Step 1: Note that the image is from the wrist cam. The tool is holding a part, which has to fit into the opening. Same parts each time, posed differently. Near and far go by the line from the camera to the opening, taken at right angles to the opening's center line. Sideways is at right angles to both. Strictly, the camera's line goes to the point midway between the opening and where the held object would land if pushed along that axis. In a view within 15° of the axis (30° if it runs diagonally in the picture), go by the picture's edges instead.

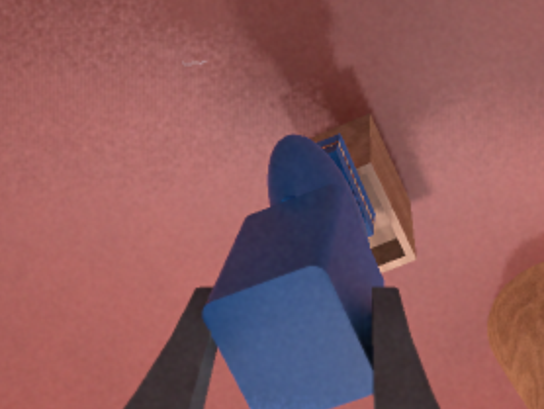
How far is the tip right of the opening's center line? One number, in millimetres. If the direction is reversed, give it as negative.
-5.3
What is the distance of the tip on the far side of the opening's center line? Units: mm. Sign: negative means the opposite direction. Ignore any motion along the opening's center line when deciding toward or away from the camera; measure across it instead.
-10.9
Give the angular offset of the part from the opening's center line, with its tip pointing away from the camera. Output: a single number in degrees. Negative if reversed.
+5
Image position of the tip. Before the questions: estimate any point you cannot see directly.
[331, 183]

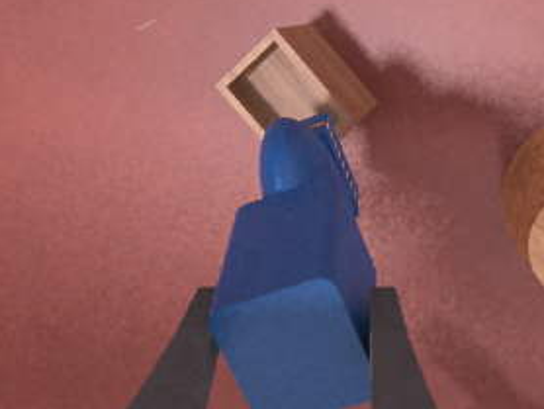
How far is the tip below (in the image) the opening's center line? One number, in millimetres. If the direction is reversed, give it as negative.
+13.8
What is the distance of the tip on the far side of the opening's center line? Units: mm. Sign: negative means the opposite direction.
-2.8
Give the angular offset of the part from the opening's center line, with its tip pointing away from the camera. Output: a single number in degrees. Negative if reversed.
+4
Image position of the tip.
[316, 159]

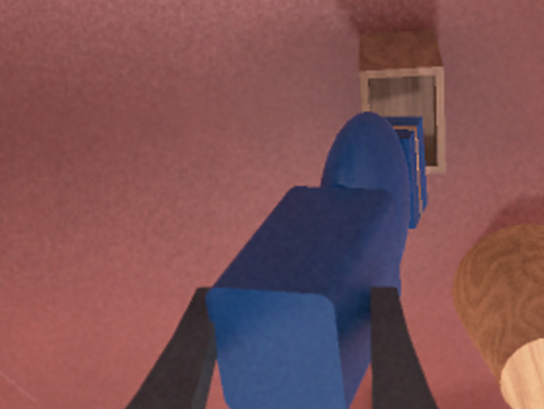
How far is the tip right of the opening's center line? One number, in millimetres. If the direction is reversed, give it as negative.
-2.1
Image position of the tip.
[397, 158]

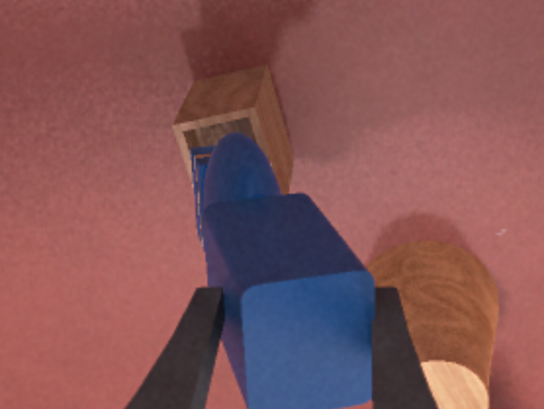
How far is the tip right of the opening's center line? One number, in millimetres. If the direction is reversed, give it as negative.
-0.4
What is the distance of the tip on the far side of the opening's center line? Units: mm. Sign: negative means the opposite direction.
-0.8
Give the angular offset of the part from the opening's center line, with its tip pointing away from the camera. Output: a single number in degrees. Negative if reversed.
+11
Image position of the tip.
[222, 187]

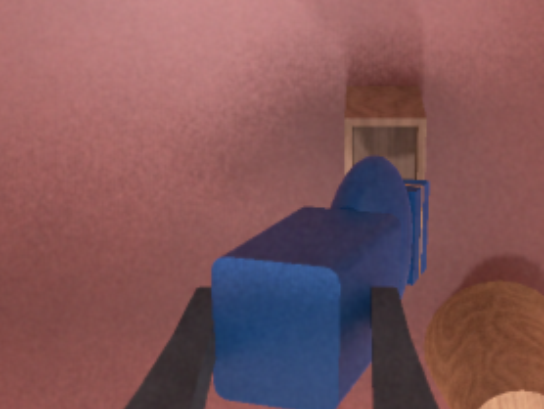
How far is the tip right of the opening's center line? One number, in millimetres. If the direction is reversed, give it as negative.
+2.4
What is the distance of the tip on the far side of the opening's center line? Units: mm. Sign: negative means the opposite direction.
+4.0
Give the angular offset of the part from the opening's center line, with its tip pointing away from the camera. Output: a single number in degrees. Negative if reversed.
+10
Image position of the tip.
[400, 222]

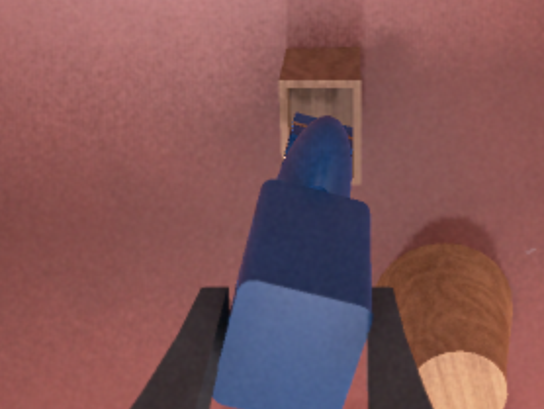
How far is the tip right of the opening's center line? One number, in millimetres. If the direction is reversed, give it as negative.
-1.2
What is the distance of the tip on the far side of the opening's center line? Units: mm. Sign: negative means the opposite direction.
-1.7
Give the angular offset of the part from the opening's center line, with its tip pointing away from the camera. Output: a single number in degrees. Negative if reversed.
-2
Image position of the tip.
[313, 159]

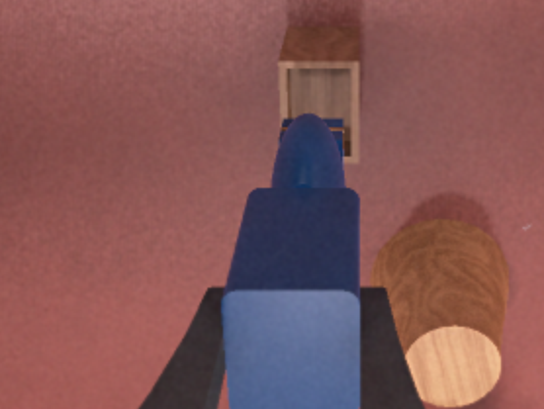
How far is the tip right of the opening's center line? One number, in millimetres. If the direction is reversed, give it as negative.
0.0
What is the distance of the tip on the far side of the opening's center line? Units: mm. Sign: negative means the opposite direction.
0.0
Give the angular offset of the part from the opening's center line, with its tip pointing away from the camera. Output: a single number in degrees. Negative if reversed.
0
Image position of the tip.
[314, 159]

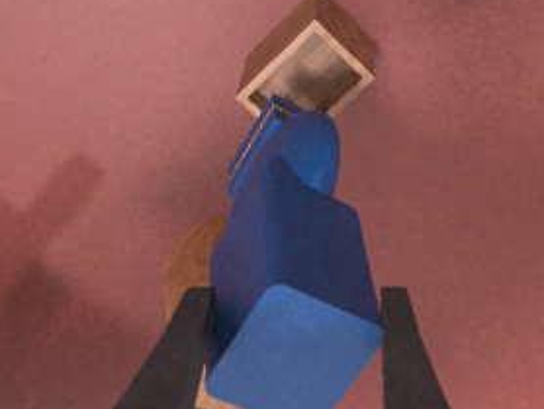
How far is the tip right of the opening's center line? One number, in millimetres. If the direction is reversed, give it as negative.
-4.7
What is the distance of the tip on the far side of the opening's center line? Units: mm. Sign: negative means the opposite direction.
+5.5
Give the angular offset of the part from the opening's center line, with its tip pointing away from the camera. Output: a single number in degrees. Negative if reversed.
-2
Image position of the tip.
[276, 142]
